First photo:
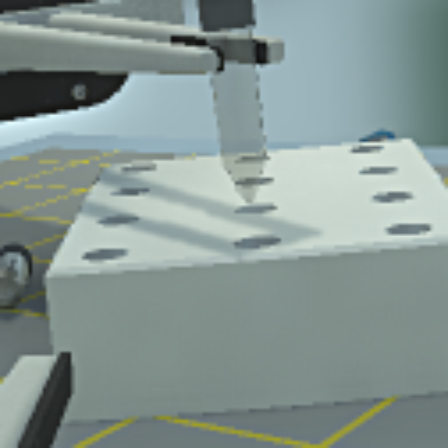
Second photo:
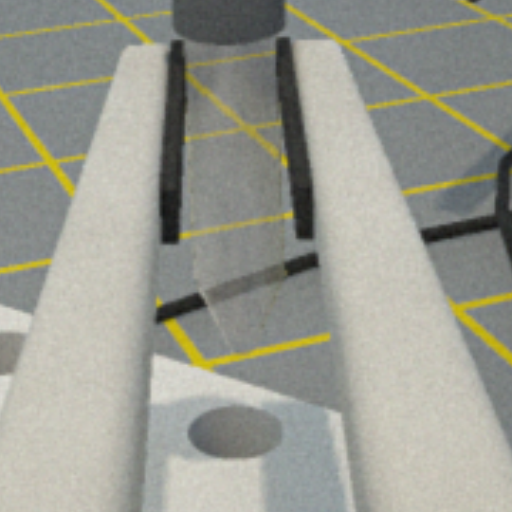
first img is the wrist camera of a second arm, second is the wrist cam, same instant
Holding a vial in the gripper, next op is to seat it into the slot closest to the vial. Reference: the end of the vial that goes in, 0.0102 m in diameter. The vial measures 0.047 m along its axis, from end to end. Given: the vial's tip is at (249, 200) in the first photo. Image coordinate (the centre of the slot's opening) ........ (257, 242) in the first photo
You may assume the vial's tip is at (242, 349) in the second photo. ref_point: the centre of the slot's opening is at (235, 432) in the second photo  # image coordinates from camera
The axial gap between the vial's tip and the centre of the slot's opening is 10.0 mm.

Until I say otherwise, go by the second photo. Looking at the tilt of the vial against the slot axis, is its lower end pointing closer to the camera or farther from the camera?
Farther
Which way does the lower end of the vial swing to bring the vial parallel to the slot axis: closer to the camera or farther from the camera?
Closer
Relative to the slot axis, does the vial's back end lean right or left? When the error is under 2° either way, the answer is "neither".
neither
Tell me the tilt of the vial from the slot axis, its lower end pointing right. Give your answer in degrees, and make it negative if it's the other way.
0
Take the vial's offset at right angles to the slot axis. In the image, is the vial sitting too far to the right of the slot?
Yes
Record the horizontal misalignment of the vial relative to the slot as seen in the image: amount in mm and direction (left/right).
1.1 mm right
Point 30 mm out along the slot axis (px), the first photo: (245, 112)
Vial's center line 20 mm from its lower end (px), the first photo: (238, 112)
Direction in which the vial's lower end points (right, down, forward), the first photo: [0.12, 0.99, 0.09]
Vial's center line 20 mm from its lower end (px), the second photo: (235, 185)
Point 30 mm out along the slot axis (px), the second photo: (225, 180)
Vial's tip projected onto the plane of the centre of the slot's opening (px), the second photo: (245, 432)
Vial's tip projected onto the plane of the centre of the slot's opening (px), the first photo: (252, 243)
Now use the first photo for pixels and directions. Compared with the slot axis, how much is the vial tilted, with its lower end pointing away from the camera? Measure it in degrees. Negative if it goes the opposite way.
-3
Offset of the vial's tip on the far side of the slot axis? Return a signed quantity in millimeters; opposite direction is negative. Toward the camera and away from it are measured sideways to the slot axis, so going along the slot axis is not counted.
-0.5
